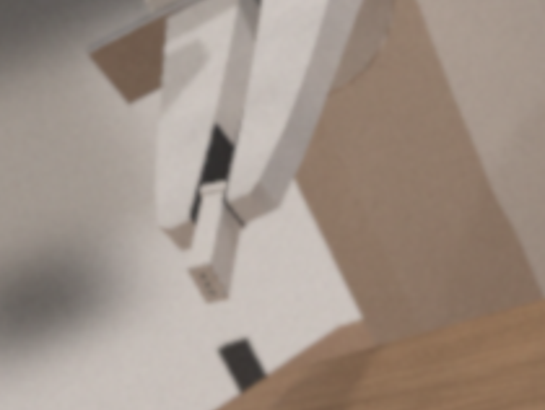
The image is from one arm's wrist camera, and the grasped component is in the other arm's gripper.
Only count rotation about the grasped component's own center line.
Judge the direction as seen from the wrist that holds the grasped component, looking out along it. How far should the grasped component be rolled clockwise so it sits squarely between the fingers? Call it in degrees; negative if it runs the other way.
14

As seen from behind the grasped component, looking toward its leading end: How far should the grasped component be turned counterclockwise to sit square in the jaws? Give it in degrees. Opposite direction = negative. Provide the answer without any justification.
-14

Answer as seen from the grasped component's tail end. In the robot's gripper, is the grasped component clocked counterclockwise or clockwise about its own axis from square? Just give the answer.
Counterclockwise
